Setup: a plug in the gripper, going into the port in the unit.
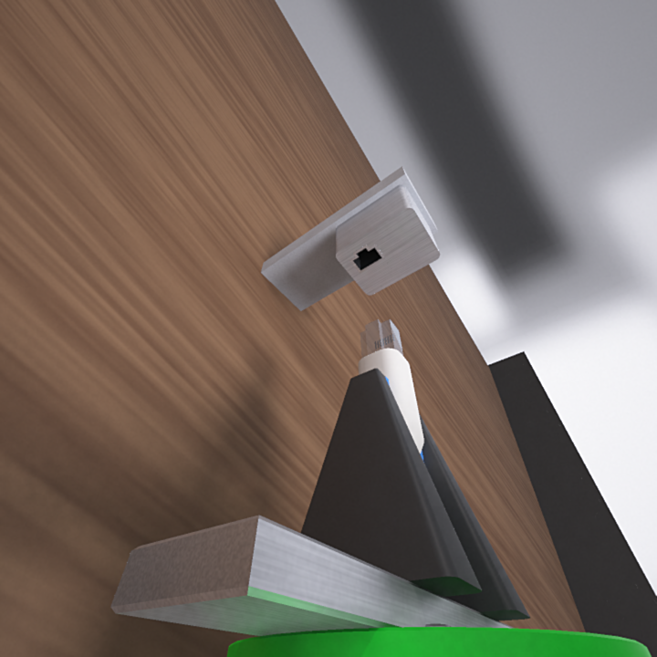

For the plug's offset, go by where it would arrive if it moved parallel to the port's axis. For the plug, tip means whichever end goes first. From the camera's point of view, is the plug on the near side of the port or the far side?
The near side.
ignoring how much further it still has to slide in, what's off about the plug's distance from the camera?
it's too close
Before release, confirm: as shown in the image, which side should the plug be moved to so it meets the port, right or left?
Left
